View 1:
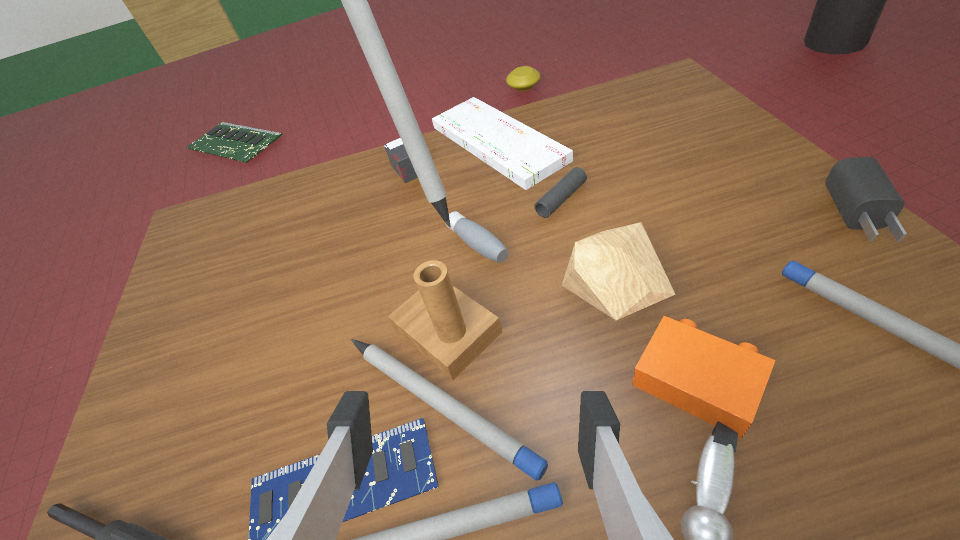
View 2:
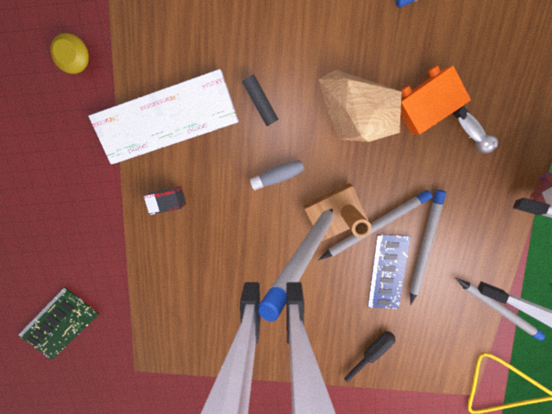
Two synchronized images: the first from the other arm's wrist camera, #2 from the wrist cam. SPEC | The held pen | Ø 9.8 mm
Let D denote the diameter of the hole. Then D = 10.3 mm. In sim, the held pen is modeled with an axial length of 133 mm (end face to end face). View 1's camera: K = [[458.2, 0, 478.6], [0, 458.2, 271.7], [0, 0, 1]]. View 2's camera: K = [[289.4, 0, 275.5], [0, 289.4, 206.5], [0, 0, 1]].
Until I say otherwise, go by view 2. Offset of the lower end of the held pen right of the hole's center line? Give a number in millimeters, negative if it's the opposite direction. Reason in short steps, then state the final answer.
Leading end at (332, 208), hole at (361, 228)
Gap along the axis ≈ 0.3 mm
Pushed straight in, it lands at (332, 208)
Its miss has a component of 31.0 px left
Scale that way ≈ 1.21 px/mm
Offset = 31.0 / 1.21 = 25.6 mm
Answer: -25.6

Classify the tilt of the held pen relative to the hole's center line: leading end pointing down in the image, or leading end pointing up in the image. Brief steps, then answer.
Leading end at (332, 208)
50 mm back along its center line: (316, 233)
If it were straight, that would be at (345, 229)
The difference has a component of 5.7 px down in the image
At about 1.43 px/mm, that's 5.7 / 1.43 = 4.0 mm
Its tail end leans asin(4.0 / 50) = 5° that way, so its leading end points up in the image
Answer: Up

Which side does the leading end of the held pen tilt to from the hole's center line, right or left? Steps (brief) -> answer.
Leading end at (332, 208)
50 mm back along its center line: (316, 233)
If it were straight, that would be at (345, 229)
The difference has a component of 27.2 px left
At about 1.52 px/mm, that's 27.2 / 1.52 = 17.9 mm
Its tail end leans asin(17.9 / 50) = 21° that way, so its leading end points right
Answer: Right

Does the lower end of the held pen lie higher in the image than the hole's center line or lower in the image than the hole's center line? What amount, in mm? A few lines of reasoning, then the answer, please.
Leading end at (332, 208), hole at (361, 228)
Gap along the axis ≈ 0.3 mm
Pushed straight in, it lands at (332, 208)
Its miss has a component of 19.7 px up in the image
Scale that way ≈ 1.15 px/mm
Offset = 19.7 / 1.15 = 17.1 mm
Answer: Higher, 17.1 mm
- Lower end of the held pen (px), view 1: (449, 227)
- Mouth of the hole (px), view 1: (430, 273)
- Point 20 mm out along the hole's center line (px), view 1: (419, 243)
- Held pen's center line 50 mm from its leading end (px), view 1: (409, 132)
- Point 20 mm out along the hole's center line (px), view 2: (368, 237)
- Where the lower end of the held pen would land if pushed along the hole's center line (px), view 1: (450, 227)

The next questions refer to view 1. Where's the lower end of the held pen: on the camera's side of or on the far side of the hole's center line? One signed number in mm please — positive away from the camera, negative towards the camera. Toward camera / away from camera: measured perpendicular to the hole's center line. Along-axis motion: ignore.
26.3

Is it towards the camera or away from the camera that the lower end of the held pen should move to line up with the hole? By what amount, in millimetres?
Towards, 26.3 mm
